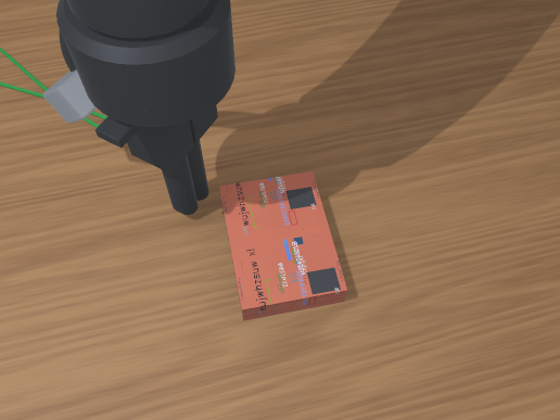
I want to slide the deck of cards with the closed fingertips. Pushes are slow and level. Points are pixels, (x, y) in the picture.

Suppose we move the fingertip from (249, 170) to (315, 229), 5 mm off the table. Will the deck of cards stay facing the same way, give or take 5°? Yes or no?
No
